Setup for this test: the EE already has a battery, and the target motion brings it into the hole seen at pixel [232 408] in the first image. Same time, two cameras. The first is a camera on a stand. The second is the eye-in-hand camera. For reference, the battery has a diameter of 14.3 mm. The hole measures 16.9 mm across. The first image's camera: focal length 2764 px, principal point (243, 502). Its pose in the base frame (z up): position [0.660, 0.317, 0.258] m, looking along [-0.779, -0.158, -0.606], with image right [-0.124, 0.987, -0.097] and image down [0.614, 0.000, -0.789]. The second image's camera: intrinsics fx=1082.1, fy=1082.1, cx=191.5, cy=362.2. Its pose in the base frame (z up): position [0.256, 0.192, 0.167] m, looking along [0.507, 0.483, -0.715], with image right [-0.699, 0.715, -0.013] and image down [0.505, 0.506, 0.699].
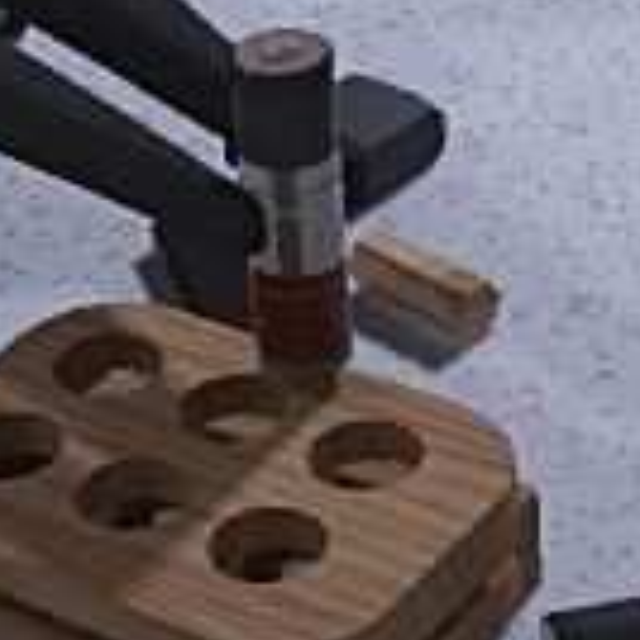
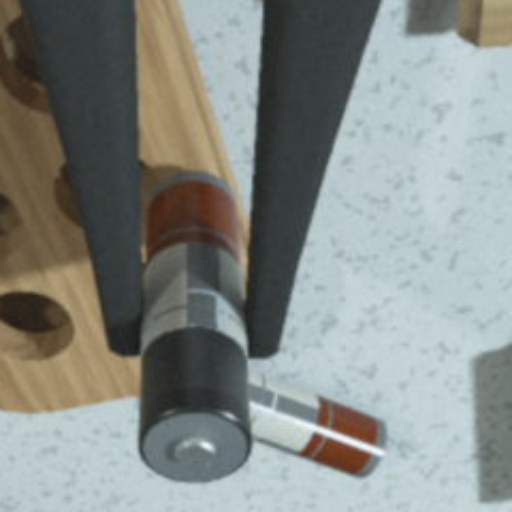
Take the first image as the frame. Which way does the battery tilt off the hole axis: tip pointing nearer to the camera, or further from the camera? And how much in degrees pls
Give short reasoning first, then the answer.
If it were straight, the battery would be seen about 56° from end-on
It's seen about 56° from end-on
Its rear end leans 56 - 56 = 0°
Final answer: 0 degrees

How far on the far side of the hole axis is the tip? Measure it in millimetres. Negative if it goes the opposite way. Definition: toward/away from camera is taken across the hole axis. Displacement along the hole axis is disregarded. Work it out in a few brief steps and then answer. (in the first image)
The first image: tip at (305, 353), hole at (232, 408)
The second image: tip at (192, 207), hole at (107, 192)
Let g be the gap along the axis, d the offset away from the first image's camera, and s the offset to the right in the first image
s ≈ 11.5 mm
In the first image it looks 6.7 mm out along the axis: 0.82 g + 0.58 d - 0.01 s = 6.7
In the second image it looks 0.5 mm out along the axis: 0.59 g - 0.73 d + 0.35 s = 0.5
Solving: g = 3.1 mm, d = 7.3 mm
Final answer: 7.3
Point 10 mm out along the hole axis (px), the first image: (225, 351)
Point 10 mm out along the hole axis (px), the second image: (102, 231)
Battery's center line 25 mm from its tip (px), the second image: (193, 313)
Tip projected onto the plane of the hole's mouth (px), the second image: (192, 195)
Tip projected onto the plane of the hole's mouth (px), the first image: (307, 371)

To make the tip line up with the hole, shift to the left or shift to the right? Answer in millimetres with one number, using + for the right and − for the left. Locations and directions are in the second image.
-13.6

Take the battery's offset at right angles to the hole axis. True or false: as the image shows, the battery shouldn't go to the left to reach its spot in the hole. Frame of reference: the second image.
False
